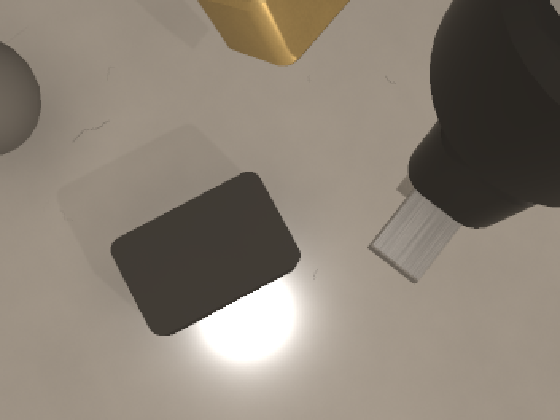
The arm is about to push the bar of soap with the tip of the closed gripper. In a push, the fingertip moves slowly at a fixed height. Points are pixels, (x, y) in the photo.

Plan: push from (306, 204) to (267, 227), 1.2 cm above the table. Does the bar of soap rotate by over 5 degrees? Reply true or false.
false
